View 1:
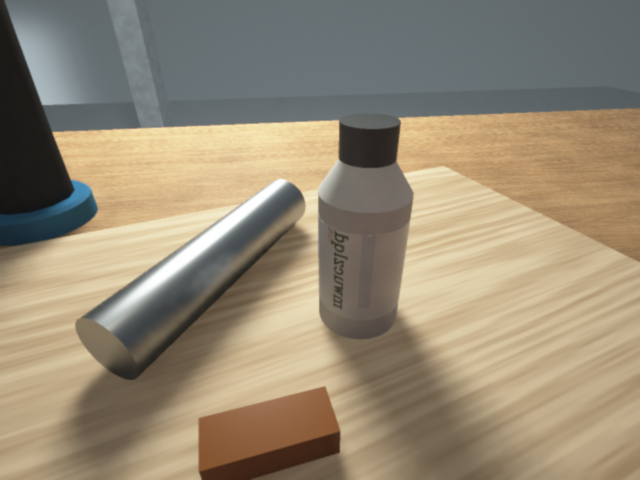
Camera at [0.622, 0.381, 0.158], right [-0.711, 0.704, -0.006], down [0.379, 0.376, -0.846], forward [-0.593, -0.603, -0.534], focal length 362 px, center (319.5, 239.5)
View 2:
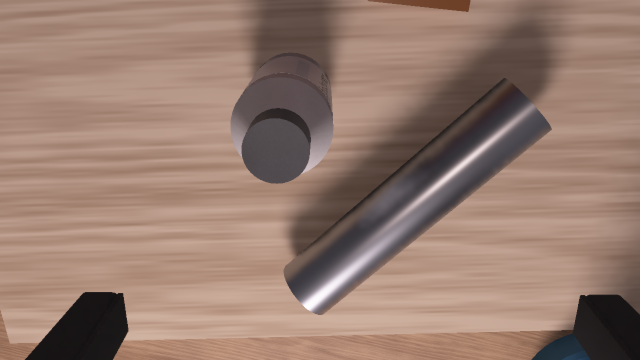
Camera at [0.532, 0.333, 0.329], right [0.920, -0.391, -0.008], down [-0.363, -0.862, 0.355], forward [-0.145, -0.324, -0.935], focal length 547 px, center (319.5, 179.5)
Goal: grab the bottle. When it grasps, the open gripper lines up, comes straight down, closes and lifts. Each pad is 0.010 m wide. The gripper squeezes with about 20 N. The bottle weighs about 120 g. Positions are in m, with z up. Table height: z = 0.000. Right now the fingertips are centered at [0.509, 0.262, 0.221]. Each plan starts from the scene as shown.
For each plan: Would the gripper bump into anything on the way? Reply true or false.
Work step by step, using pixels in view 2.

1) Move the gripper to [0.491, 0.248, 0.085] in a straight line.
Path of the gripper's tip: [350, 312] to [313, 182]
Height above the table: 0.221 m to 0.085 m
Nothing is in the way.
Answer: false

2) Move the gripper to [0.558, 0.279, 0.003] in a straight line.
Path of the gripper's tip: [350, 312] to [400, 44]
Height above the table: 0.221 m to 0.003 m
After 0.109 m, a finger hits the bottle at [255, 123].
Answer: true

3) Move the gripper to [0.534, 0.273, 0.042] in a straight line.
Path of the gripper's tip: [350, 312] to [371, 82]
Height above the table: 0.221 m to 0.042 m
After 0.122 m, a finger hits the bottle at [241, 145].
Answer: true

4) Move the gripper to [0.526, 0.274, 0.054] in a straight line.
Path of the gripper's tip: [350, 312] to [358, 91]
Height above the table: 0.221 m to 0.054 m
After 0.131 m, a finger hits the bottle at [241, 128].
Answer: true
